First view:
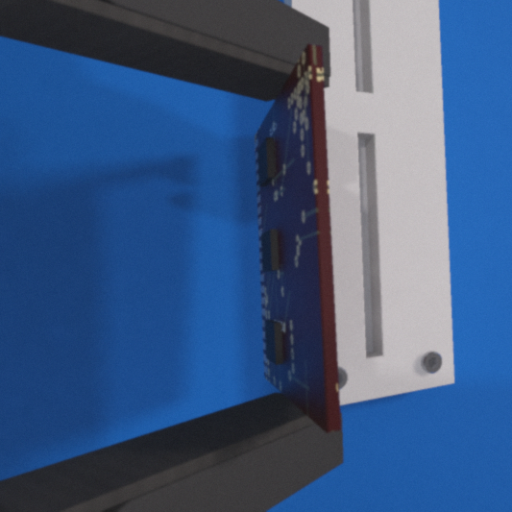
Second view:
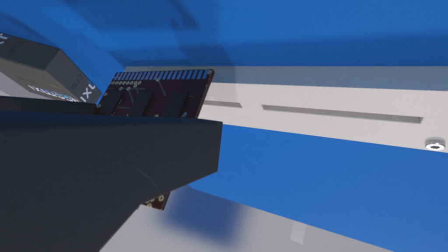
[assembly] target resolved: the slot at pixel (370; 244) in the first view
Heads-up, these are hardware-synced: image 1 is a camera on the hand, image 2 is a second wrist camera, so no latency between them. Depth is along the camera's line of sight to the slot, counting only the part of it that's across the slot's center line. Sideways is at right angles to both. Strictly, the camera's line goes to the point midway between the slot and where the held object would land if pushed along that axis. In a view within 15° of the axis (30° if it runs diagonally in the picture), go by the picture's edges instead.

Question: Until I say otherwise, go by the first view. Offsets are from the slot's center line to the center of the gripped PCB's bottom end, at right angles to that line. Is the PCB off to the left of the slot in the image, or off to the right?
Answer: It's off to the left.
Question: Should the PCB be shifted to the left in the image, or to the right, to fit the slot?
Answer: It should be shifted to the right.
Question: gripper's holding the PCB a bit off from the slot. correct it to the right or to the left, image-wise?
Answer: to the right
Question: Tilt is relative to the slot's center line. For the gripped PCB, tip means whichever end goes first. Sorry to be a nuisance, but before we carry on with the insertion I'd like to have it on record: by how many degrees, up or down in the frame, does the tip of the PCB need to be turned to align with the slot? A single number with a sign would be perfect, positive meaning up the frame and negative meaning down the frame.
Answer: +2.6°
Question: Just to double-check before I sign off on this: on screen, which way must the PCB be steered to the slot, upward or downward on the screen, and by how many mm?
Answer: Upward, 2.2 mm
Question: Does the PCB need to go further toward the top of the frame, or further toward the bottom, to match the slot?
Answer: Further toward the top
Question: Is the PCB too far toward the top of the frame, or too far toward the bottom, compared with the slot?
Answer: Too far toward the bottom
